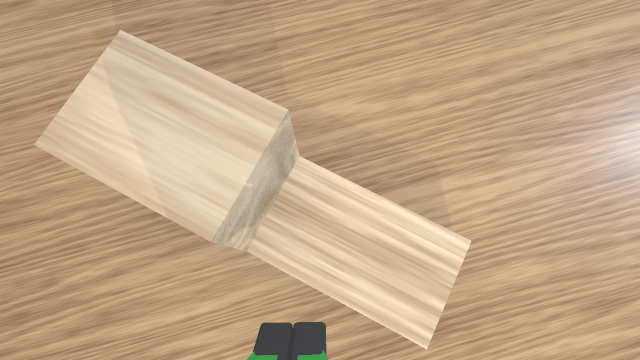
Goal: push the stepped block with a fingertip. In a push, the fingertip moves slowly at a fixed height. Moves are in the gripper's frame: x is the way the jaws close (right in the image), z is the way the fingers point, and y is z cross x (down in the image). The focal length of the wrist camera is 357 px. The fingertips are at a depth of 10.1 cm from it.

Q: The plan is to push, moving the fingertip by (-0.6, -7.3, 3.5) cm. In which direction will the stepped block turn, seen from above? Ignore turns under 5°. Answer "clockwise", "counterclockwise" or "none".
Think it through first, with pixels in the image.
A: The push goes from (293, 337) to (276, 80).
In the image, it goes mostly up.
The center of mass is at (242, 183). Projected to the push's height, it's at (225, 165).
The push's line passes right of the center of mass.
Pushing up, right of the center of mass, turns it counterclockwise.
Answer: counterclockwise

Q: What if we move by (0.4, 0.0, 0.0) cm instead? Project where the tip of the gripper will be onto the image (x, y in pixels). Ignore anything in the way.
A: (307, 337)

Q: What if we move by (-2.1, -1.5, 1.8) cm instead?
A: (234, 261)
